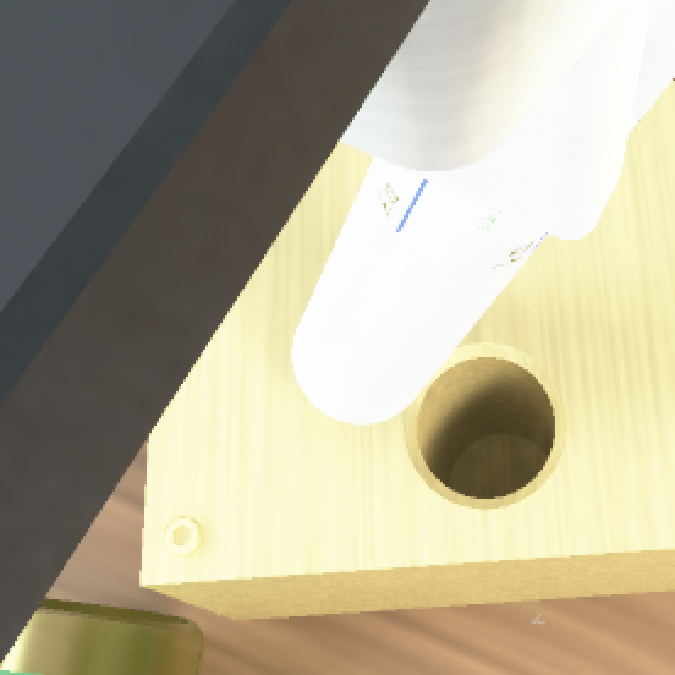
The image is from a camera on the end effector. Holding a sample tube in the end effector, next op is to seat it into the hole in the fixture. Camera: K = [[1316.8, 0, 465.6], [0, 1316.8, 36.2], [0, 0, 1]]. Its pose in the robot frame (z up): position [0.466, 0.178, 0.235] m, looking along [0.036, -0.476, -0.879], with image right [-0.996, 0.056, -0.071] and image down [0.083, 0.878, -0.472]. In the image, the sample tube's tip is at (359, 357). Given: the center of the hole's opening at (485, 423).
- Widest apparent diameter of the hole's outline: 143 px
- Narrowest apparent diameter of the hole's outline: 139 px
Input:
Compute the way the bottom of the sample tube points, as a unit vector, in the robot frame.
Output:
[0.32, 0.02, -0.95]
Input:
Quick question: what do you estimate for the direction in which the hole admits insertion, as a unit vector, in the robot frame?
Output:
[0.00, 0.00, -1.00]
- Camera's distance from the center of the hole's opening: 18.5 cm
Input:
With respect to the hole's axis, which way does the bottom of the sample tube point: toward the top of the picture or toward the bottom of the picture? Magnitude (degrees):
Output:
Down, 2.3 deg
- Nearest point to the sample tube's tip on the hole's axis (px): (482, 412)
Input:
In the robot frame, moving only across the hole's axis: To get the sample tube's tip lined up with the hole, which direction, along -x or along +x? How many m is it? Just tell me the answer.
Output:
-x, 0.0159 m
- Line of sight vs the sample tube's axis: 19.3 deg
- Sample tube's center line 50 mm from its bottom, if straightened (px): (288, 228)
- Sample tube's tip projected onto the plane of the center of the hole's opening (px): (366, 369)
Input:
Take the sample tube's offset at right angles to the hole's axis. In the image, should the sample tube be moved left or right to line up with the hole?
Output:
Right
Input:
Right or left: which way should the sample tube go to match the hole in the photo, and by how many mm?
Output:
Right, 16.4 mm
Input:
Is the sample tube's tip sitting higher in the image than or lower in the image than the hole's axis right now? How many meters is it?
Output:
Higher, 0.0076 m
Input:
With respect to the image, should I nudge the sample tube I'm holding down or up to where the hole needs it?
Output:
down
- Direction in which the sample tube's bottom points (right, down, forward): [-0.25, 0.49, 0.83]
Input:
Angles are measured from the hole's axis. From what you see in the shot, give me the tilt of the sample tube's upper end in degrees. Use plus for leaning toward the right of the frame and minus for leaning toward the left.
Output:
18.3°
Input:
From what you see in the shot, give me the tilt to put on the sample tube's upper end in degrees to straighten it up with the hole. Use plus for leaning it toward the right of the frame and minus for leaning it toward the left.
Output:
-18.3°
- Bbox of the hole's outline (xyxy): [415, 354, 555, 496]
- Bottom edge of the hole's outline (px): (485, 497)
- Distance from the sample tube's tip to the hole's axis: 0.0180 m
